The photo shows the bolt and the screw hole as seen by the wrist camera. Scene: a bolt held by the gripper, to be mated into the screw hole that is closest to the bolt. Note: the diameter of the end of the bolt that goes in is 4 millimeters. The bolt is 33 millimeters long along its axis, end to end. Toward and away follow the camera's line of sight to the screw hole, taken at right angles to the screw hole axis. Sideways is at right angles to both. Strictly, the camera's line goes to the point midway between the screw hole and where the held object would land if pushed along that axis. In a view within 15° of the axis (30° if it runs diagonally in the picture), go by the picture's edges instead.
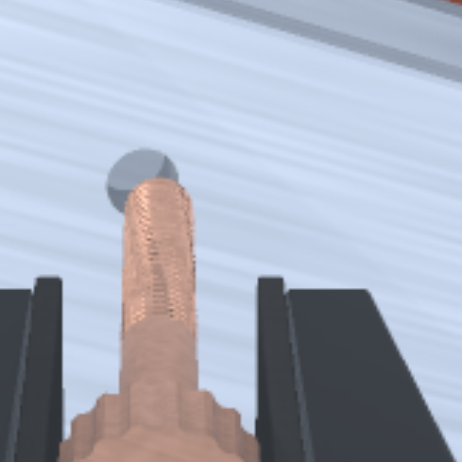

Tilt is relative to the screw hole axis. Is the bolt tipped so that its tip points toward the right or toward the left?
Its tip points toward the right.

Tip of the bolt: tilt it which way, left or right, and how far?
11° to the left

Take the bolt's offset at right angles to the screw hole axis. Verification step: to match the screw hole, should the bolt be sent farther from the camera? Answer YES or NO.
YES

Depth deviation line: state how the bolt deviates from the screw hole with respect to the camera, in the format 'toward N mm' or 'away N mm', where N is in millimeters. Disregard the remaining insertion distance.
toward 4 mm

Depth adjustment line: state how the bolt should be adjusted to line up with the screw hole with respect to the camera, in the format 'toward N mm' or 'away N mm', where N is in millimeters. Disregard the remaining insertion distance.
away 4 mm
